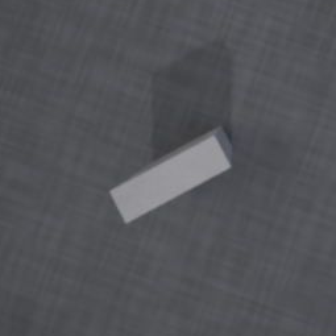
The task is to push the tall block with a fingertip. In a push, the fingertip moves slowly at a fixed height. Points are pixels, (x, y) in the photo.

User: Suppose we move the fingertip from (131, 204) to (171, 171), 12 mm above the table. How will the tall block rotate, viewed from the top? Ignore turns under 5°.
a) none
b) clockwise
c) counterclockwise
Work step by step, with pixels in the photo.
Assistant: In the photo, it goes mostly right.
The center of mass is at (183, 164). Projected to the push's height, it's at (189, 157).
The push's line passes through the center of mass.
Pushing right, through the center of mass, slides it with almost no turn.
Answer: a
